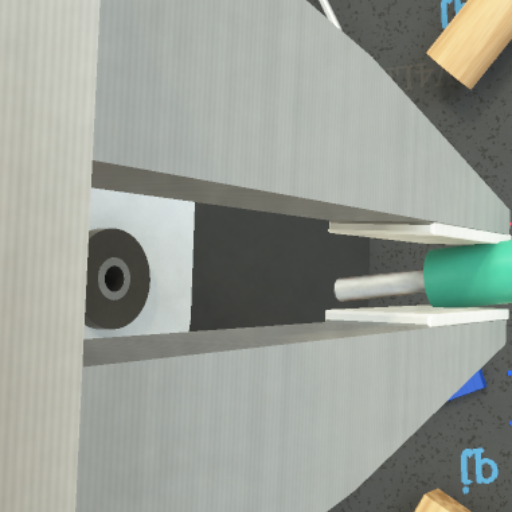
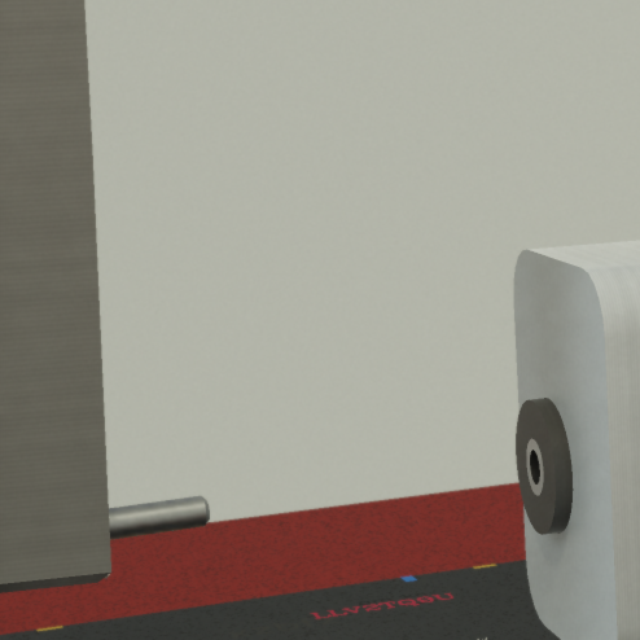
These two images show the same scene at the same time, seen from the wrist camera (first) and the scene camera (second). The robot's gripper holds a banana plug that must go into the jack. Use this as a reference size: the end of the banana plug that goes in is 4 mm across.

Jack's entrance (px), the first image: (114, 278)
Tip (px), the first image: (337, 290)
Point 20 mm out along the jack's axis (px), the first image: (211, 277)
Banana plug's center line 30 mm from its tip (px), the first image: (504, 272)
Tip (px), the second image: (207, 510)
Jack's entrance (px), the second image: (535, 467)
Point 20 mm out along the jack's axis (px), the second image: (389, 483)
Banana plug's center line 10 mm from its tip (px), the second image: (129, 521)
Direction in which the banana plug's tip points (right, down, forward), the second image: [0.91, -0.10, 0.40]
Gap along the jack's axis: 44 mm
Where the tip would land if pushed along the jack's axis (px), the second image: (530, 473)
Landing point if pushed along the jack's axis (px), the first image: (119, 292)
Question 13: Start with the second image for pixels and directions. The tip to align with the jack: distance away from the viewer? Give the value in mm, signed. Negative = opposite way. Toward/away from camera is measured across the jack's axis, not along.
-3
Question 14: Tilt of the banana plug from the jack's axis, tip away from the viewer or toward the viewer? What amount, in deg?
Away, 5 degrees
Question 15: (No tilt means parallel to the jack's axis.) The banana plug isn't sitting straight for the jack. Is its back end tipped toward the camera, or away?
Toward
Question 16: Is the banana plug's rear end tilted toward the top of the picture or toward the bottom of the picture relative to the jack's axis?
Down
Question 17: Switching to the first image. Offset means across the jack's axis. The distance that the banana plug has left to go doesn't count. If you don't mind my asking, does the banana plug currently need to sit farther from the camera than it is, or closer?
closer
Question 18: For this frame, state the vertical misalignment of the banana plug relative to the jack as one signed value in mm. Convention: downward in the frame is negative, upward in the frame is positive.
-3 mm
